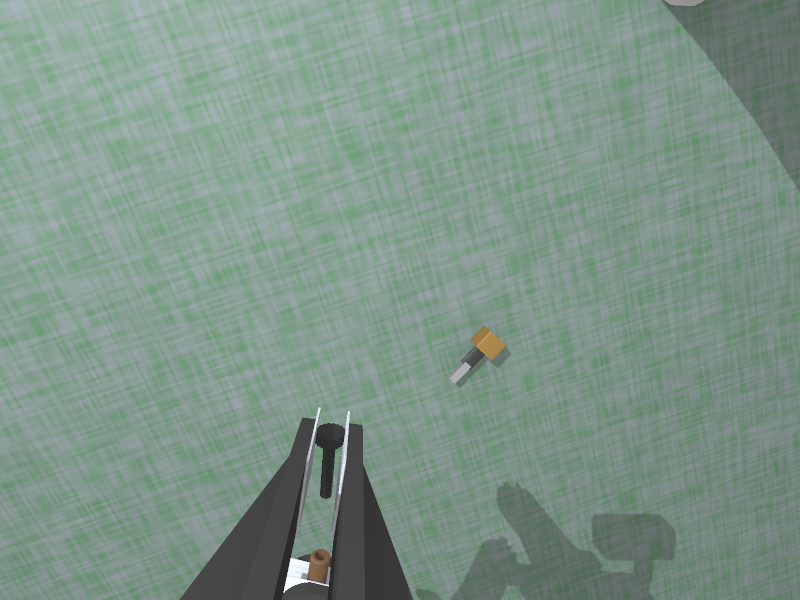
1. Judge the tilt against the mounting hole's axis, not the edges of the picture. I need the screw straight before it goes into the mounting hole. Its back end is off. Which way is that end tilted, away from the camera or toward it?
Toward the camera.
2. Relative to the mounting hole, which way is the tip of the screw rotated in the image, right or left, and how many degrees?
Right, 4 degrees
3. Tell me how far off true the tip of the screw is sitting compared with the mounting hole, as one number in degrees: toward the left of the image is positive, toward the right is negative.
-4°
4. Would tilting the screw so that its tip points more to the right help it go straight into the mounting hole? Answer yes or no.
no
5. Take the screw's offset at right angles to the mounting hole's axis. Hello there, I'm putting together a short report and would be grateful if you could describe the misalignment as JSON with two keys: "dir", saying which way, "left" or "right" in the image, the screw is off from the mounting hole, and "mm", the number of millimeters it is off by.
{"dir": "left", "mm": 1.5}
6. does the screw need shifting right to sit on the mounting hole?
yes
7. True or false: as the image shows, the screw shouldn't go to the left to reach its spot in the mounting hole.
True
